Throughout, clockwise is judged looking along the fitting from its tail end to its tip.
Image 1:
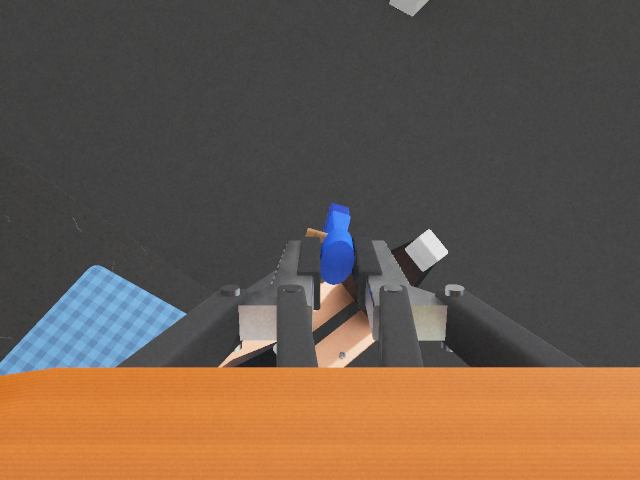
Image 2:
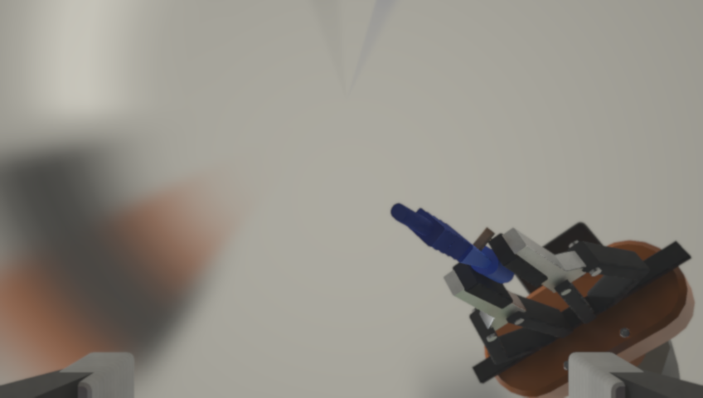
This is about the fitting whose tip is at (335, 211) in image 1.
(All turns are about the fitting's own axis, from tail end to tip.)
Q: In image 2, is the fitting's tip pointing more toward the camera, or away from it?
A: toward
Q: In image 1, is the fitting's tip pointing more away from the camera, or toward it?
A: away
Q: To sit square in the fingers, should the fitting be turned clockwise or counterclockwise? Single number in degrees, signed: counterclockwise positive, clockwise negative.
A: 16
